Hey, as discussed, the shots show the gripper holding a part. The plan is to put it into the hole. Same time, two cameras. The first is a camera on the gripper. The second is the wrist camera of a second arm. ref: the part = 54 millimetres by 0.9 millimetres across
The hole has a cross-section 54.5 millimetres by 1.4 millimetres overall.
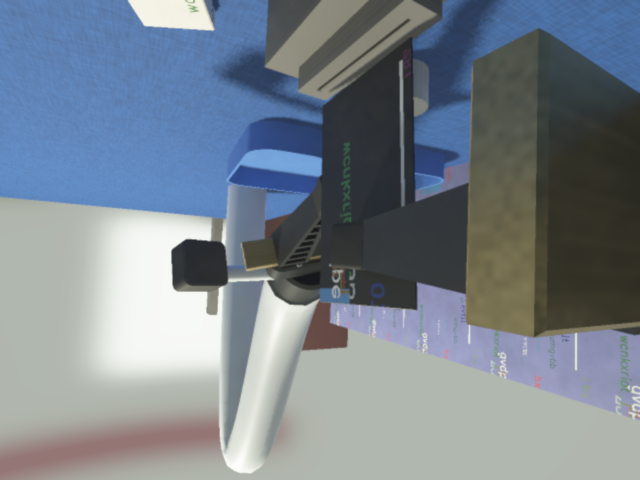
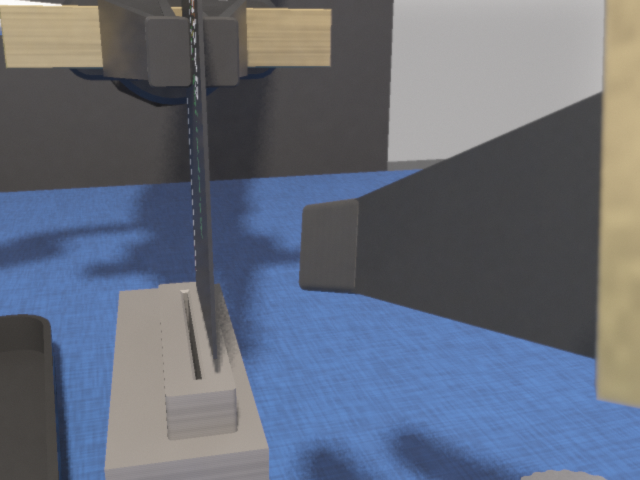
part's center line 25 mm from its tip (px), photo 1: (360, 139)

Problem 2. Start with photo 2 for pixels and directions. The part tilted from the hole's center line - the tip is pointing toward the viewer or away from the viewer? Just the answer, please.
toward

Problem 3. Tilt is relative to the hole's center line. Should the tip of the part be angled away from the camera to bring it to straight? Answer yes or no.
yes
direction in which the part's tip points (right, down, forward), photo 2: [0.00, 0.97, 0.24]
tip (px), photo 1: (360, 76)
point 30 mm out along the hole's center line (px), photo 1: (354, 140)
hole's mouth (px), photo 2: (191, 328)

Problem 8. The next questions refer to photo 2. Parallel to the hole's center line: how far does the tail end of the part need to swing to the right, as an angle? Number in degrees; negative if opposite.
0.2
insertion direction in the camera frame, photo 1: [0.04, -1.00, 0.07]
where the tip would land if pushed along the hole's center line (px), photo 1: (360, 67)
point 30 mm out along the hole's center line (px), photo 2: (185, 216)
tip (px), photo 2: (205, 317)
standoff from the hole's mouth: 4 mm
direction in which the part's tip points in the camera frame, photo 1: [0.01, -0.99, 0.12]
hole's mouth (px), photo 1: (356, 61)

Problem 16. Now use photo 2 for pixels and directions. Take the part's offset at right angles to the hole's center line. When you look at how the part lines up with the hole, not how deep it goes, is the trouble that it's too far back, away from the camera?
No

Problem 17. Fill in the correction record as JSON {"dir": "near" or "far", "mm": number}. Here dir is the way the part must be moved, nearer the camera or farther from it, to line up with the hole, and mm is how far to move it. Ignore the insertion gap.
{"dir": "far", "mm": 2}

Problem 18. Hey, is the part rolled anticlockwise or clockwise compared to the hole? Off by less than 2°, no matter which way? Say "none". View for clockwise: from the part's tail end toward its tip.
none

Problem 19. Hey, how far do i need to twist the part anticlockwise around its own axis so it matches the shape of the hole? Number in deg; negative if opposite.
0.0
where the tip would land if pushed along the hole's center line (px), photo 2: (205, 330)
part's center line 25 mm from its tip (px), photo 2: (200, 221)
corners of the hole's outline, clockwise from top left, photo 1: (319, 89), (405, 21), (409, 23), (321, 89)

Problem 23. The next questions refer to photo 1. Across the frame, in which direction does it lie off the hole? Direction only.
right
